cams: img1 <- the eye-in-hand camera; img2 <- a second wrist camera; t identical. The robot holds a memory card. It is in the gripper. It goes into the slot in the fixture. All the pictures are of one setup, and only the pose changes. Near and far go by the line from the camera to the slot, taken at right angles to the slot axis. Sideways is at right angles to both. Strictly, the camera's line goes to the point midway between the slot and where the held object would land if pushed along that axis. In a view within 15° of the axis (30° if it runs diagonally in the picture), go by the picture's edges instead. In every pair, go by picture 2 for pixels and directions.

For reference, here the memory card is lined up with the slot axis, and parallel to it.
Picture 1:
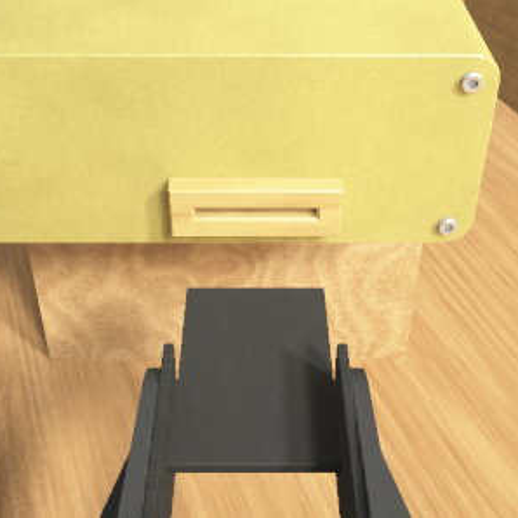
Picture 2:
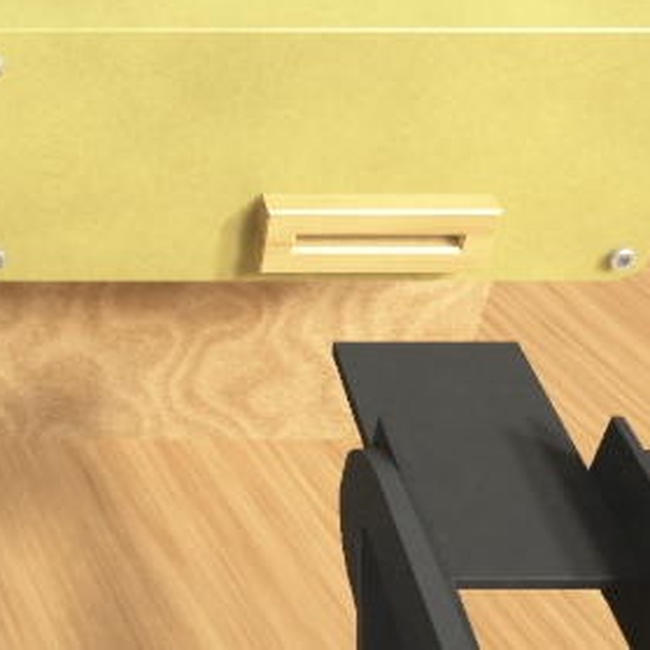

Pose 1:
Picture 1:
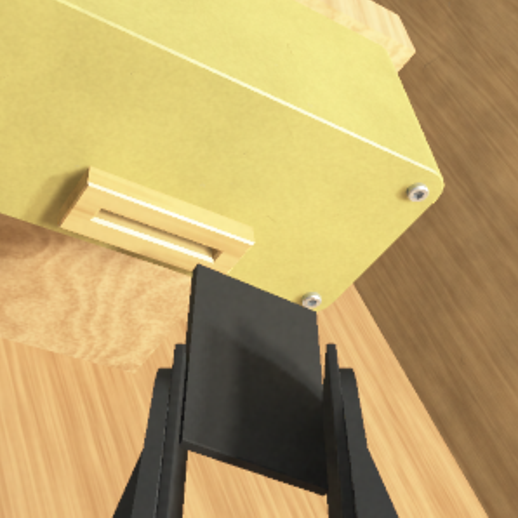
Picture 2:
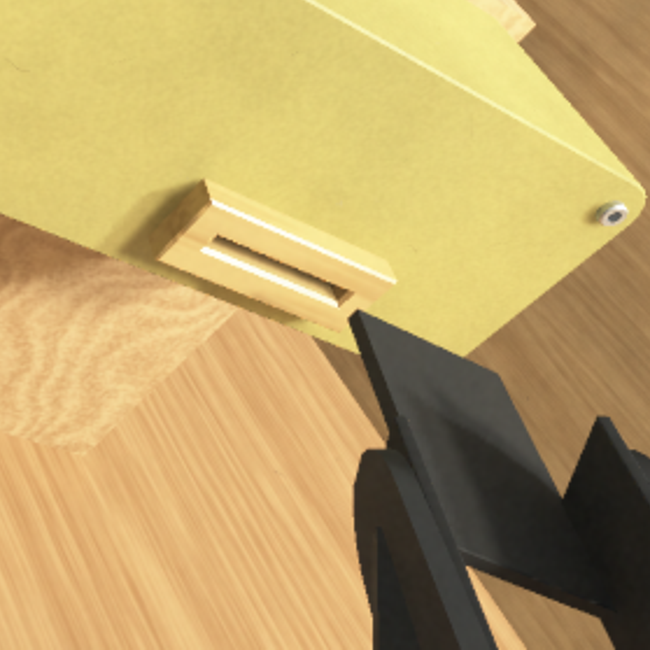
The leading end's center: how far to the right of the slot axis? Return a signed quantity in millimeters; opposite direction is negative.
13.1
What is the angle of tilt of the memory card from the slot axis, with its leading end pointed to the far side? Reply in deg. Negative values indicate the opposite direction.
6
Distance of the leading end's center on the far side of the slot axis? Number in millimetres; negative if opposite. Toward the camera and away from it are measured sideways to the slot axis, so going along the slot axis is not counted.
11.2
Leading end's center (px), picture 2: (423, 345)

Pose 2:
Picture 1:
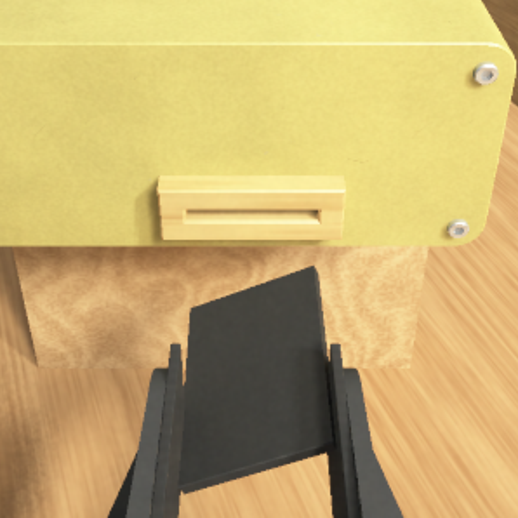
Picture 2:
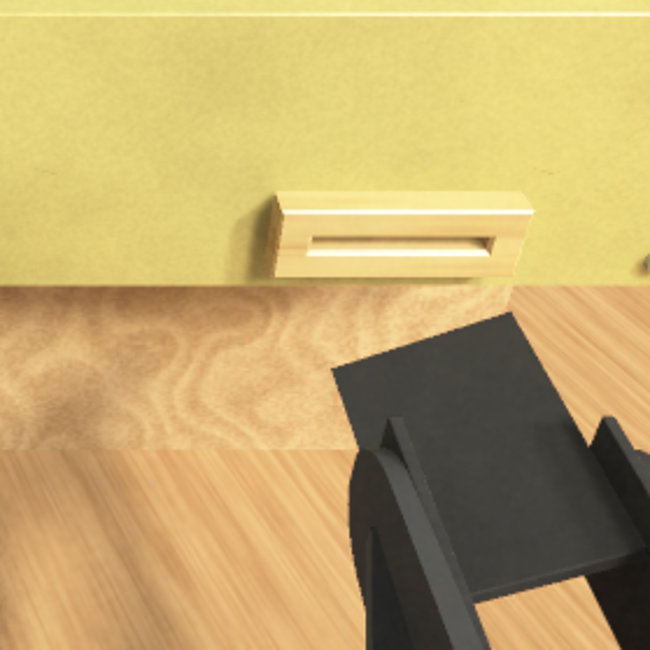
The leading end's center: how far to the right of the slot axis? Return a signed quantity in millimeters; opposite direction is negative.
-2.9
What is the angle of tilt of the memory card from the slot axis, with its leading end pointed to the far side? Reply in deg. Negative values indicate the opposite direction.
-1
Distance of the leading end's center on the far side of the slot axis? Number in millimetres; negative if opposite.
6.2
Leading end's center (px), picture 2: (420, 344)

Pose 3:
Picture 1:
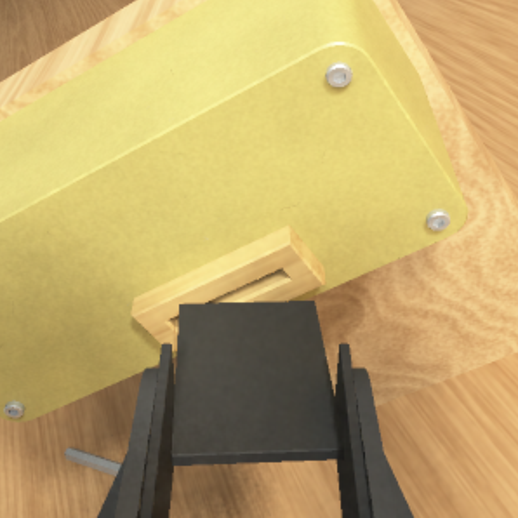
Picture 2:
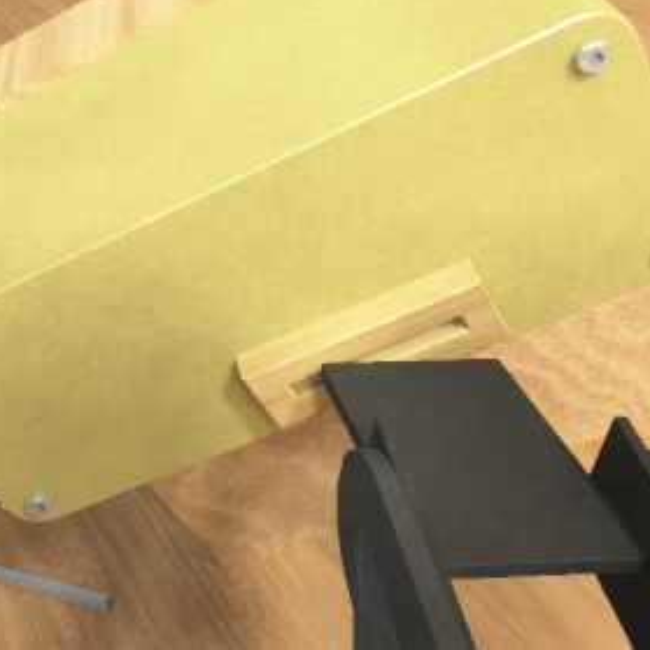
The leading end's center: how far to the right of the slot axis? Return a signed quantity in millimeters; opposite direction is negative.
3.6
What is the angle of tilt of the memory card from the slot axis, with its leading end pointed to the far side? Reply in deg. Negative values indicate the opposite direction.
8
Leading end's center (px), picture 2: (408, 366)

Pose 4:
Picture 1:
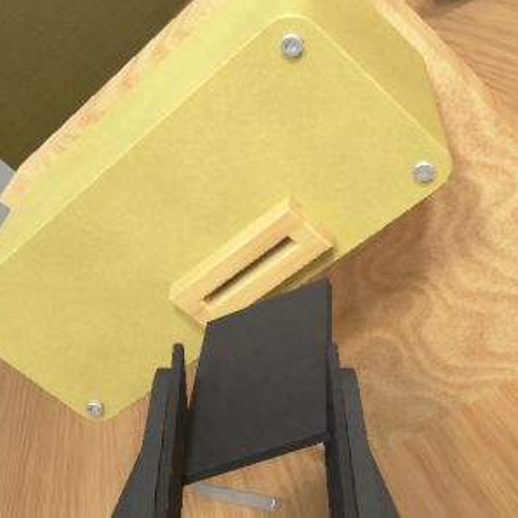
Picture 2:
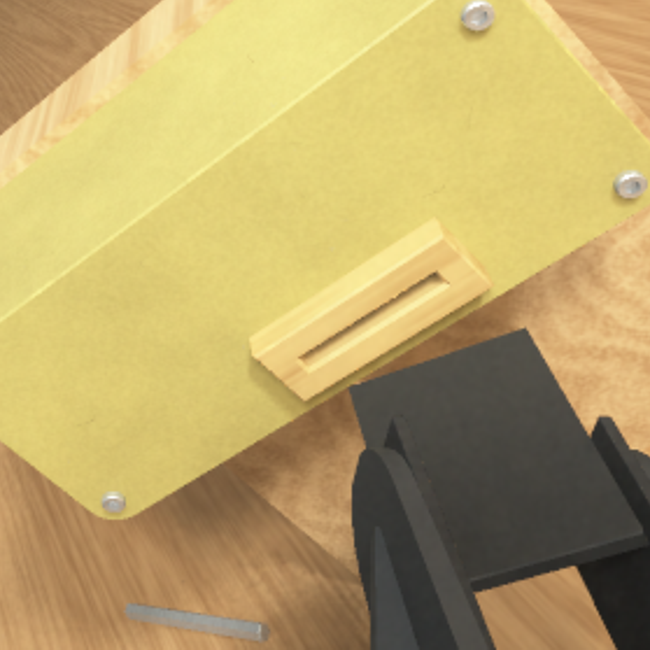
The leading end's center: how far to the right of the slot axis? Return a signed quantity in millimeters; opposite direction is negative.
6.7
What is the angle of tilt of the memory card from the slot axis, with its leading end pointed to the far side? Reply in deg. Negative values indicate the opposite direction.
4
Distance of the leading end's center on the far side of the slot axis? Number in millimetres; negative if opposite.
-3.1
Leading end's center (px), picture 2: (437, 362)
